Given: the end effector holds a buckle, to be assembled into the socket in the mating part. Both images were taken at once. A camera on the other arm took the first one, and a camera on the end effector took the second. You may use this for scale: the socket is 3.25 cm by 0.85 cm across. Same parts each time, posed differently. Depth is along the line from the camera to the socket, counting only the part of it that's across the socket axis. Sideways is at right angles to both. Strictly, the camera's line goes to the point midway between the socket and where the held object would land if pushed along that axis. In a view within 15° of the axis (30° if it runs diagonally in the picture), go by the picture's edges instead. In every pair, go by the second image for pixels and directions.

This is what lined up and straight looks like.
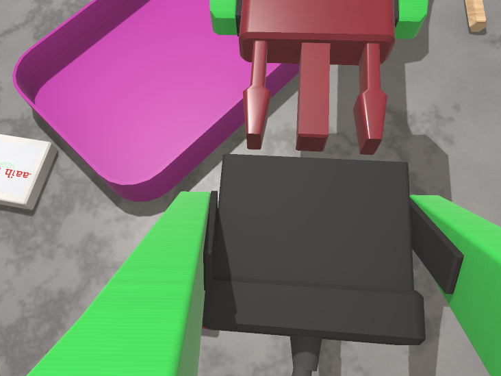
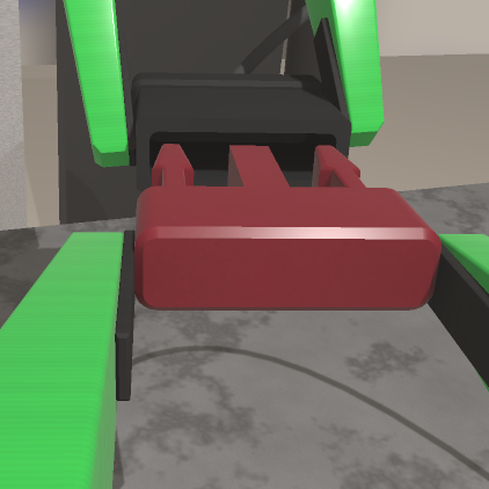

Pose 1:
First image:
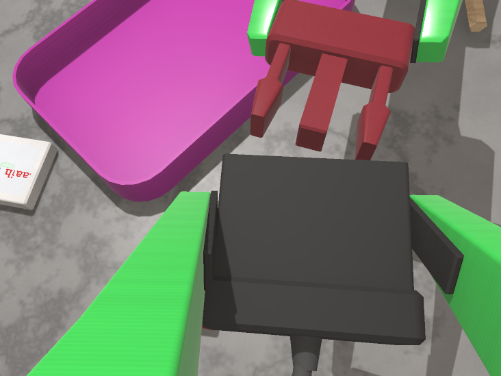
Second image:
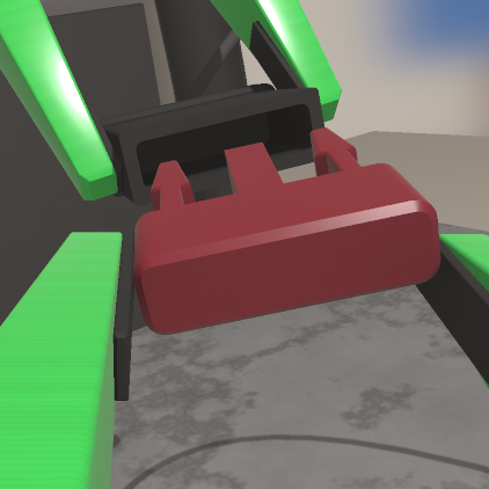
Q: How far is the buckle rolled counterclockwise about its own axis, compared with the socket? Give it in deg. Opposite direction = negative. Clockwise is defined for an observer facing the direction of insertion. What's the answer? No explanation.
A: 1

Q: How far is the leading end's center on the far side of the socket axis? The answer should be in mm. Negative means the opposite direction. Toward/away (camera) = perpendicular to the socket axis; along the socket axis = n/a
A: 1

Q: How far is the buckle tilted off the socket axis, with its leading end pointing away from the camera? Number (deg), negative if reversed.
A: 7

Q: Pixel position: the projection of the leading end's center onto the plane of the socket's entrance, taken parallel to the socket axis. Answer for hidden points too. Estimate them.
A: (231, 163)

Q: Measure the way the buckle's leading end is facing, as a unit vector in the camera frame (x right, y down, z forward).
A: [-0.04, -0.39, 0.92]

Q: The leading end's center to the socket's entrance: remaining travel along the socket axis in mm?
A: 9 mm

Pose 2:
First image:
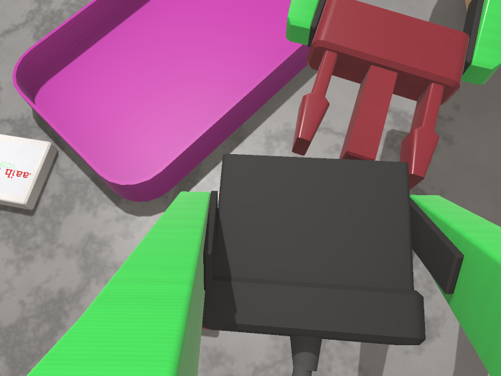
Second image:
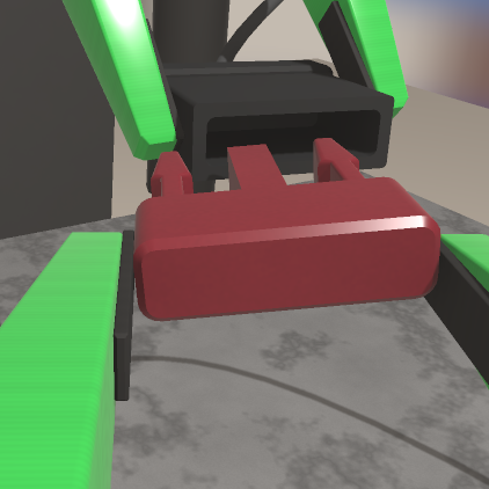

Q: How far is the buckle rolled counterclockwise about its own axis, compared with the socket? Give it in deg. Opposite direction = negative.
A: 6

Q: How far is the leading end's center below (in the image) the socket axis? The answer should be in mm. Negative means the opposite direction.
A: 3

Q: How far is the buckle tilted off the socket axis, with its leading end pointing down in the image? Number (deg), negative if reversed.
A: -1

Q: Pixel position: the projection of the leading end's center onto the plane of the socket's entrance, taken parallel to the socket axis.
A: (239, 161)

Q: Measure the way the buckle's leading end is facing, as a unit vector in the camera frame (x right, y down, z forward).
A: [-0.04, -0.39, 0.92]

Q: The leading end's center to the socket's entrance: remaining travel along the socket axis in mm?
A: 4 mm
